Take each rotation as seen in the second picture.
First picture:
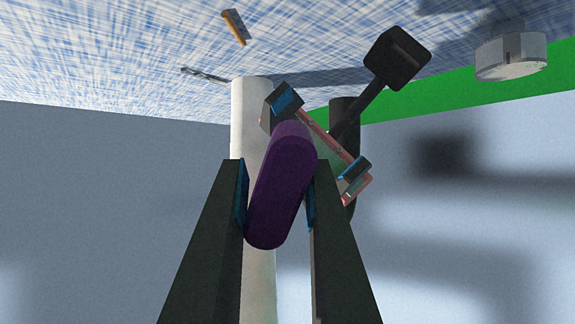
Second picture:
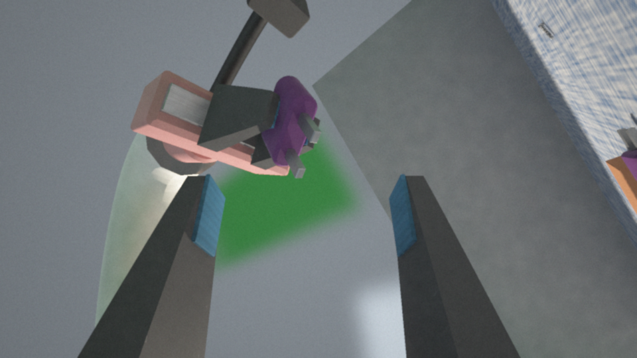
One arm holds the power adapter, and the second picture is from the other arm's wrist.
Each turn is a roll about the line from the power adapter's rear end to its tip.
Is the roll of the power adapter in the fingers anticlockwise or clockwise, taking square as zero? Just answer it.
anticlockwise
